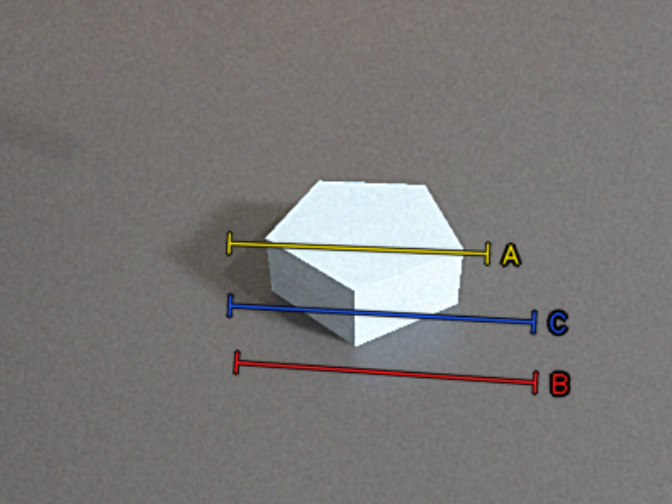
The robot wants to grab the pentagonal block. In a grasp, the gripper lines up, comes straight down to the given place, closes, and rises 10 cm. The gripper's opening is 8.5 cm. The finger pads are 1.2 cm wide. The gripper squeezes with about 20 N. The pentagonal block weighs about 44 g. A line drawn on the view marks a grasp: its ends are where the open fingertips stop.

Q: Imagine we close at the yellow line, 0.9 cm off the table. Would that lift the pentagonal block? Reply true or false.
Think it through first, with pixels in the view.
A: Open fingertips: (229, 243) and (487, 253)
Way in: clear.
The fingers overlap it by 1.2 cm from their tips.
Width at the pads: 5.4 cm
Once gripped, the pads press on it about 20° from head-on.
Weight: about 44 g
Center of mass: (364, 252), 0.3 cm horizontally from the middle of where it's gripped
The pads can hold that.
Answer: true
